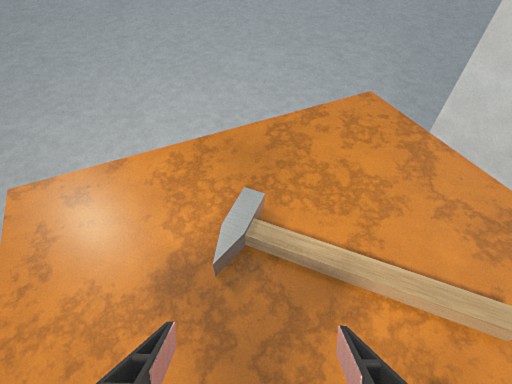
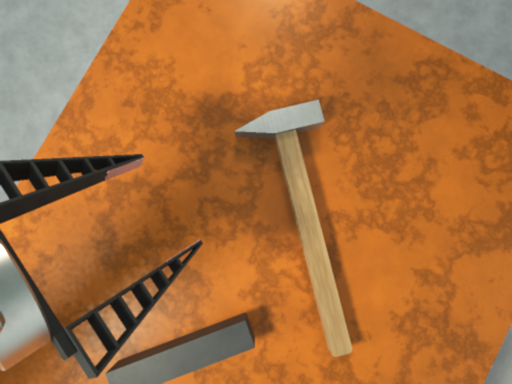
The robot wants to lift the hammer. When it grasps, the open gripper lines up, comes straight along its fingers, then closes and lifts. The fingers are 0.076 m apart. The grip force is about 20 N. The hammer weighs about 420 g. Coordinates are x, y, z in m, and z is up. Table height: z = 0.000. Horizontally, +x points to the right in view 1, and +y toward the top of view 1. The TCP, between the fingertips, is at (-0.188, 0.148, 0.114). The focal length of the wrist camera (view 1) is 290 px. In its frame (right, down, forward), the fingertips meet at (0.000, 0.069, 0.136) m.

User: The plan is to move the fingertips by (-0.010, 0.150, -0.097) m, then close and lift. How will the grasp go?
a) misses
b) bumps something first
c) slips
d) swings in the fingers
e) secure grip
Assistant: d

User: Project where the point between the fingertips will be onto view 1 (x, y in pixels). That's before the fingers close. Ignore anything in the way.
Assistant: (246, 211)

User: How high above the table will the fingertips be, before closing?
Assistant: 0.017 m
